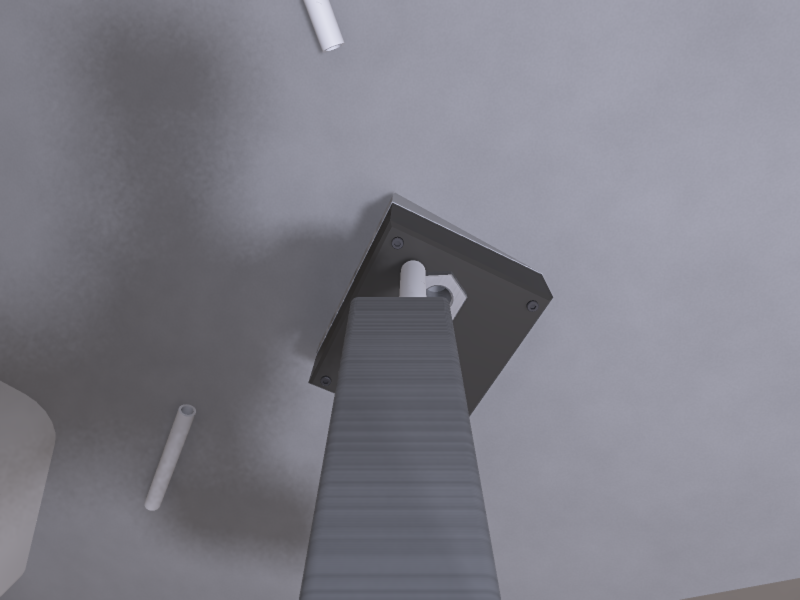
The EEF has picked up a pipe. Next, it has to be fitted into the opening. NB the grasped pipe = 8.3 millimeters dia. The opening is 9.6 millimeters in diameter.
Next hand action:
Shift the pipe 8.0 mm to the right and 10.8 mm away from the viewer. Then slide it straight in.
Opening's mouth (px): [437, 299]
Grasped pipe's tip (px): [413, 271]
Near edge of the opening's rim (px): [437, 286]
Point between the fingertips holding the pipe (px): [400, 358]
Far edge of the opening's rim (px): [437, 311]
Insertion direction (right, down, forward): [0.03, -0.46, 0.89]
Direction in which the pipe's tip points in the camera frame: [0.03, -0.46, 0.89]
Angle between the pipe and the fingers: 1.6°

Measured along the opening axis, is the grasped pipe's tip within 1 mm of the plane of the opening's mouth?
Yes
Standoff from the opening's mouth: 0.2 mm
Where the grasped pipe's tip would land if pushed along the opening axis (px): [413, 271]
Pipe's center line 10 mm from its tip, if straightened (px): [412, 284]
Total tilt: 0.0°
